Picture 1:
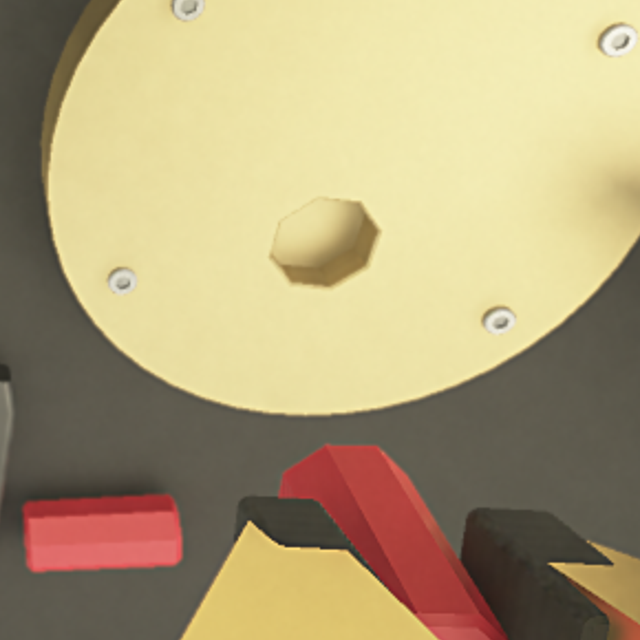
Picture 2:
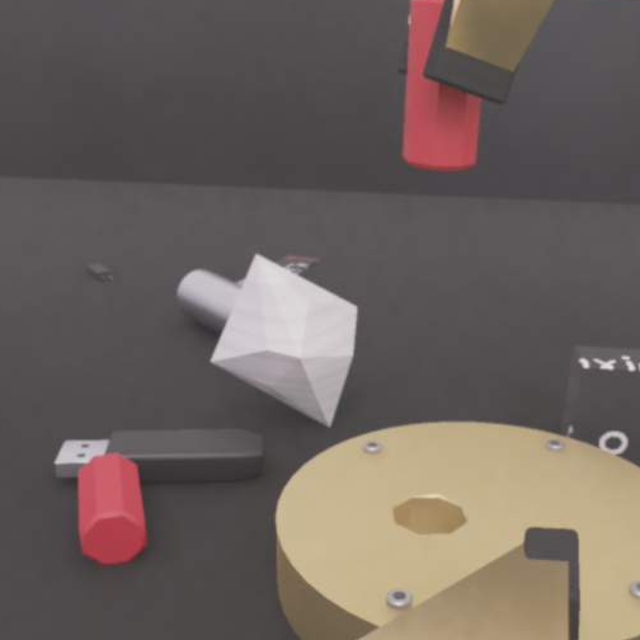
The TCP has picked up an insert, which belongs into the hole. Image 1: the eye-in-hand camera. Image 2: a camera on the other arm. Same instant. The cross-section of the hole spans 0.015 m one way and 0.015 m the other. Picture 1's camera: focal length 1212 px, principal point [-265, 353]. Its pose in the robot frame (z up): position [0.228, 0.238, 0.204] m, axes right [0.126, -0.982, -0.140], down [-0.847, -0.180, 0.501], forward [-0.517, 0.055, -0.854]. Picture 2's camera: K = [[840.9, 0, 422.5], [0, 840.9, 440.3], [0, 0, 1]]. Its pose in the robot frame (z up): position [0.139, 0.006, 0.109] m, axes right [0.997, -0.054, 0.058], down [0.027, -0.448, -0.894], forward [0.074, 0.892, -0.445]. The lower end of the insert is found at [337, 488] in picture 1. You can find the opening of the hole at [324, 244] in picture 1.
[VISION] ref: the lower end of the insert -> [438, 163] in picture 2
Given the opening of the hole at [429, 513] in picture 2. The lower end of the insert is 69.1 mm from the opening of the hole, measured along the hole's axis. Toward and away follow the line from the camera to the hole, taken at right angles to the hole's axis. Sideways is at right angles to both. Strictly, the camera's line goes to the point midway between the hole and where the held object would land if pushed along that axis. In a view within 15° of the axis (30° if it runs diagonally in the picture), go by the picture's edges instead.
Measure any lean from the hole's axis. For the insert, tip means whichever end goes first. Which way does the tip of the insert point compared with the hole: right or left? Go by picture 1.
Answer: Left

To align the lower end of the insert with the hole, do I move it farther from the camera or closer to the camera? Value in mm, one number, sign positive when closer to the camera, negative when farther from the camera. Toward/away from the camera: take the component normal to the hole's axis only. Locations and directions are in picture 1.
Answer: -11

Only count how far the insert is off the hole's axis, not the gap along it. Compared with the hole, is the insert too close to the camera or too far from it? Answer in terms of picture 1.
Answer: Too close

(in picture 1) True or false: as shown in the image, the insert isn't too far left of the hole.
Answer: False
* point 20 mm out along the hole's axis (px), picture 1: [362, 302]
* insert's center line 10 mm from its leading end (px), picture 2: [442, 109]
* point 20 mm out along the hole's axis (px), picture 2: [435, 429]
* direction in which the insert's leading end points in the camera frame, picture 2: [-0.06, 0.88, 0.47]
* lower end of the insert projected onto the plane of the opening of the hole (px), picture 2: [418, 475]
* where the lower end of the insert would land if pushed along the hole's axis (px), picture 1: [216, 234]
